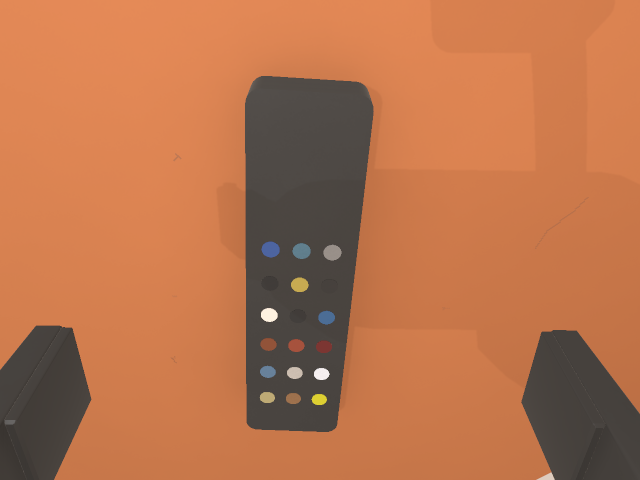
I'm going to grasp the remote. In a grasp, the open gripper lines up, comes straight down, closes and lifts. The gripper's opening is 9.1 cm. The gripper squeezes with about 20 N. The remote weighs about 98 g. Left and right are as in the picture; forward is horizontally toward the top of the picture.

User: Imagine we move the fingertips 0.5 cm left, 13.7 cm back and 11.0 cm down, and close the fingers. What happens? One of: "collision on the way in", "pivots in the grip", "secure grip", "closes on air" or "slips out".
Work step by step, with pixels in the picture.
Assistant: Open fingertips: [212, 414] and [392, 415]
Their height above the table: 0.5 cm
Way in: clear.
The fingers overlap it by 1.3 cm from their tips.
Width at the pads: 4.3 cm
Once gripped, the pads press on it head-on.
Weight: about 98 g
Center of mass: [299, 280], 8.0 cm horizontally from the middle of where it's gripped
The pads can hold that.
Answer: secure grip

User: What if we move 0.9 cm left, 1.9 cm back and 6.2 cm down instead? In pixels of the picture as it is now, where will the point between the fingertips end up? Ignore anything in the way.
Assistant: [283, 275]
